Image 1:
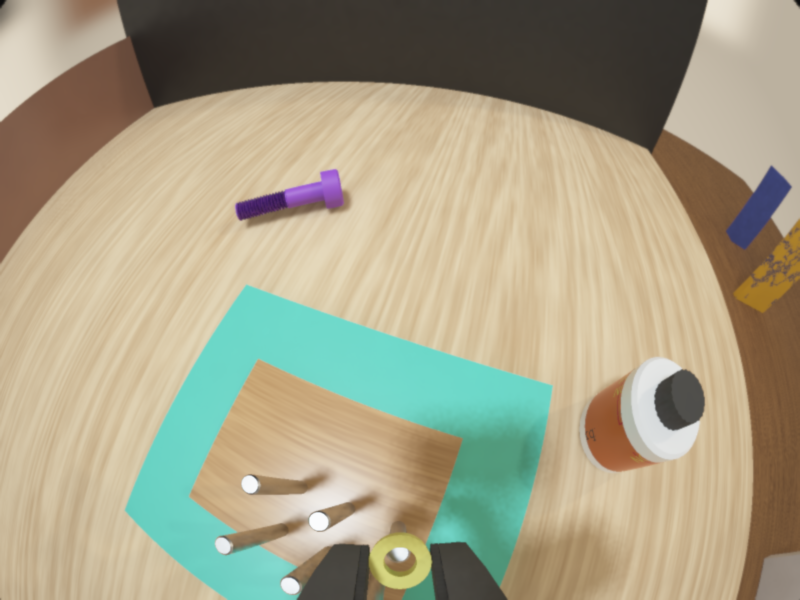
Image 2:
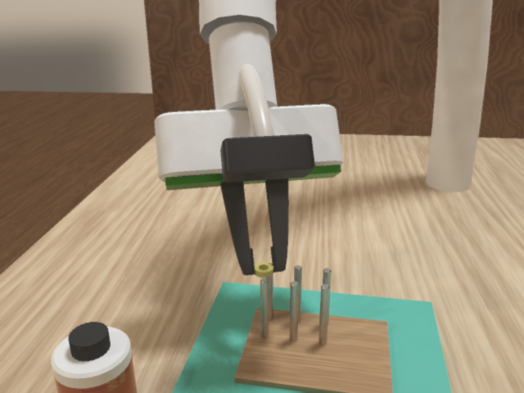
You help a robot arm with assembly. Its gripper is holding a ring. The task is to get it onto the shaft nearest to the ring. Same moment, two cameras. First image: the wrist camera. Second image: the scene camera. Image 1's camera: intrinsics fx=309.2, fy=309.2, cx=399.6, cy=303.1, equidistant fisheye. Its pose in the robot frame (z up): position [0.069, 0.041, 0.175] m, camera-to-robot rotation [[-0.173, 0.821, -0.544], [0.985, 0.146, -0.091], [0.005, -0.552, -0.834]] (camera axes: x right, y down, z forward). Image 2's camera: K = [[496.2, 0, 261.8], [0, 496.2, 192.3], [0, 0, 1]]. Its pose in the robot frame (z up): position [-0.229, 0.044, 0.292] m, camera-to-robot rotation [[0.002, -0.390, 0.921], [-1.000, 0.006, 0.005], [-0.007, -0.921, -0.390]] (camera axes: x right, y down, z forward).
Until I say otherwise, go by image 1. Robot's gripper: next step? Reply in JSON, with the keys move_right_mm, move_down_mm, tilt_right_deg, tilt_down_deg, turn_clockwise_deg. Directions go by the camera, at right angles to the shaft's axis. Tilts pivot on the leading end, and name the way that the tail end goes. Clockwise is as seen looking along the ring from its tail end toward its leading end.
{"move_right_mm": -0.5, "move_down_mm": 0.0, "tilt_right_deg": 0, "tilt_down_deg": 0, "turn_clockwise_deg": 0}
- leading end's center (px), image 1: (400, 558)
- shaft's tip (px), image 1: (398, 552)
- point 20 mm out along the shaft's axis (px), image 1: (398, 572)
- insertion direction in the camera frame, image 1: [0.00, 0.55, 0.83]
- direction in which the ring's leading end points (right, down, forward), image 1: [0.00, 0.55, 0.83]
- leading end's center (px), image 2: (263, 272)
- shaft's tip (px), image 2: (264, 280)
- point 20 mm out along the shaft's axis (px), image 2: (264, 256)
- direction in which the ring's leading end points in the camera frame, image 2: [0.00, 0.92, 0.39]
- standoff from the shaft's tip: 6.3 mm
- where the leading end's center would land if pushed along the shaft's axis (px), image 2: (263, 280)
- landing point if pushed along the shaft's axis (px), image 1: (399, 553)
